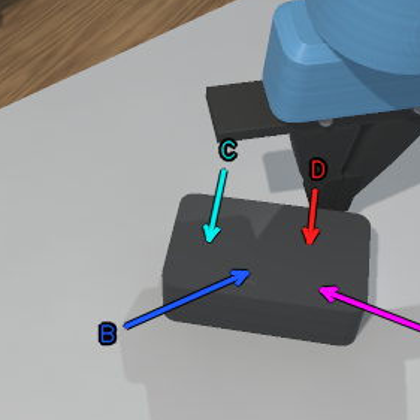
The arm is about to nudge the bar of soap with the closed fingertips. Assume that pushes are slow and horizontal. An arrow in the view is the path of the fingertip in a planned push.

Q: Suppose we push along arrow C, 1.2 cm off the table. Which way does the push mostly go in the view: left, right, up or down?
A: down

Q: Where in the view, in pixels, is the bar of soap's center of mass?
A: (265, 267)

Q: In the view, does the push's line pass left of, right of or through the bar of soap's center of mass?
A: Left of it

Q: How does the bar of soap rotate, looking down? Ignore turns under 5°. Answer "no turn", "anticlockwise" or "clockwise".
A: anticlockwise
